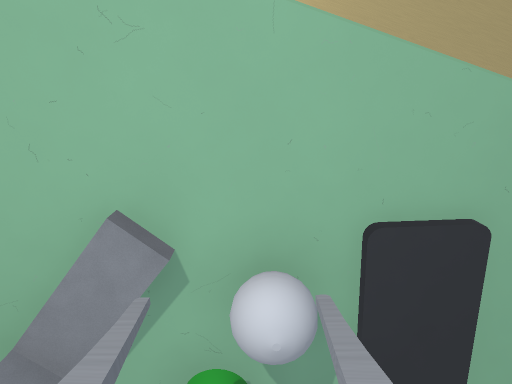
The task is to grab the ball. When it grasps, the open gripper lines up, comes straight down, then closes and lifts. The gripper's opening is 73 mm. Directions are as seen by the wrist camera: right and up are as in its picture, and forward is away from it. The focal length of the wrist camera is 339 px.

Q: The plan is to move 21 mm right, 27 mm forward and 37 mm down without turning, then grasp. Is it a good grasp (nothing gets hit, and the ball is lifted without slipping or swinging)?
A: No.

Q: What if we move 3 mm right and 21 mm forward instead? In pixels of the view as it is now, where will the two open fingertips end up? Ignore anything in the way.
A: (169, 287) and (314, 285)

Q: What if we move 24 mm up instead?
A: (150, 246) and (315, 243)

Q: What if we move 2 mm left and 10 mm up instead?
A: (145, 279) and (311, 276)
